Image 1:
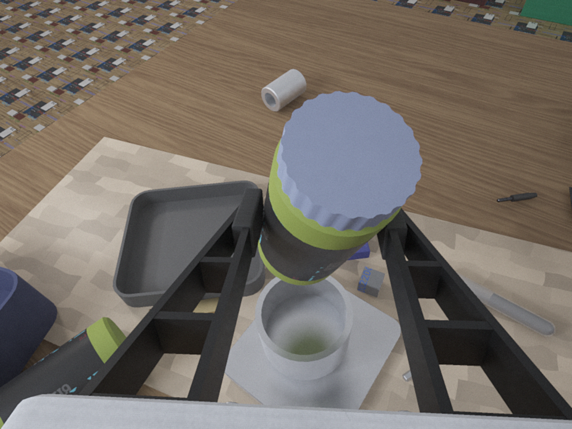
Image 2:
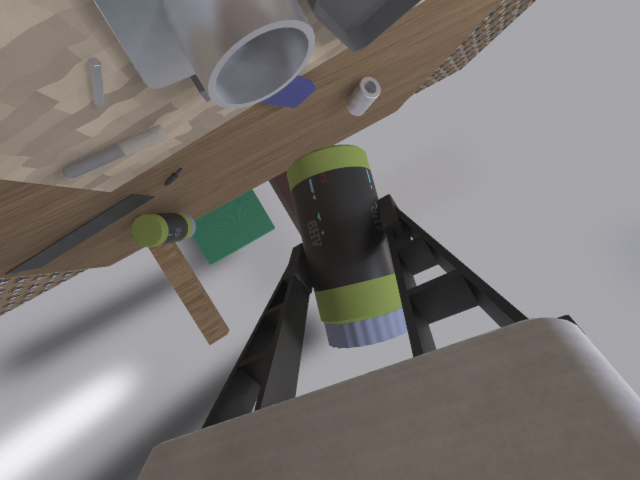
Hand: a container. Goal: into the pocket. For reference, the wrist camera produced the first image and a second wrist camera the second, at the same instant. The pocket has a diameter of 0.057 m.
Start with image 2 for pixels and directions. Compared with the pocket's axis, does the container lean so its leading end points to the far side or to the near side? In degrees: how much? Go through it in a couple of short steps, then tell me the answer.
If it were straight, the container would be seen about 82° from end-on
It's seen about 69° from end-on
Its back end leans 82 - 69 = 13° to the near side, so its leading end points to the far side
Answer: 13 degrees to the far side
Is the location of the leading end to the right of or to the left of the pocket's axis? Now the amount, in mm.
4.6 mm right
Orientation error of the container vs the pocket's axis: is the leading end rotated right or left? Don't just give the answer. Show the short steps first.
Leading end at [325, 163]
50 mm back along its center line: [345, 242]
If it were straight, that would be at [366, 233]
The difference has a component of 21.5 px left
At about 1.67 px/mm, that's 21.5 / 1.67 = 12.9 mm
Its back end leans asin(12.9 / 50) = 15° that way, so its leading end points right
Answer: Right
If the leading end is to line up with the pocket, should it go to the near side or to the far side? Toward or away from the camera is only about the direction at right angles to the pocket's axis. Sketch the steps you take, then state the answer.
Image 2: leading end at [325, 163], pocket at [263, 70]
Image 1: leading end at [300, 243], pocket at [303, 311]
Let g be the gap along the axis, d the offset away from image 2's camera, and s the offset to the right in image 2
s ≈ 4.6 mm
In image 2 it looks 58.7 mm out along the axis: 0.89 g + 0.45 d - 0.01 s = 58.7
In image 1 it looks 38.1 mm out along the axis: 0.4 g + 0.87 d + 0.28 s = 38.1
Solving: g = 58.1 mm, d = 15.6 mm
Answer: Near side
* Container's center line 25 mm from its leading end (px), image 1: [308, 229]
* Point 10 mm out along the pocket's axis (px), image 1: [303, 305]
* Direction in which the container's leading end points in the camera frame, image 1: [-0.13, 0.36, 0.92]
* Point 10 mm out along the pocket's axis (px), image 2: [272, 86]
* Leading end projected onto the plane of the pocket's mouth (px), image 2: [277, 77]
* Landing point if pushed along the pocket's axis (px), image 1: [303, 289]
